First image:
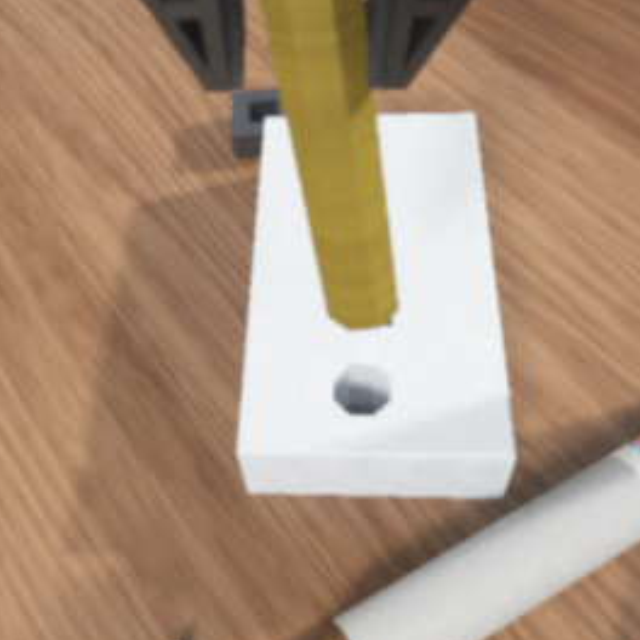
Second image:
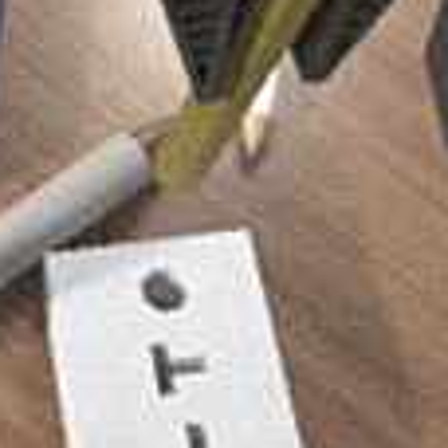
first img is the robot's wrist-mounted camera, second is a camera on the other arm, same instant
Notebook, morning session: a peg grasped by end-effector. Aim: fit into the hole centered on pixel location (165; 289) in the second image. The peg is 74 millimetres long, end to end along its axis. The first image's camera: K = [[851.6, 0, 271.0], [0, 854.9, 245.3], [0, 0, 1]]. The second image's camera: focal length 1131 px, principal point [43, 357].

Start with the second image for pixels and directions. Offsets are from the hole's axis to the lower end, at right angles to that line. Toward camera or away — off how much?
7.0 mm away from the camera.

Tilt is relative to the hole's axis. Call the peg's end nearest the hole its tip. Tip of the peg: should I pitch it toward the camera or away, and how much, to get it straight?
Toward, 5.5°

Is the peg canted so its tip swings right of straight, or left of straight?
Left

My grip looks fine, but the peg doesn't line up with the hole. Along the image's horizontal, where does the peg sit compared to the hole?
To the left of it.

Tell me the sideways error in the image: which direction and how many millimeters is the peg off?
Left, 3.1 mm

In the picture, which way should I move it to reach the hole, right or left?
right
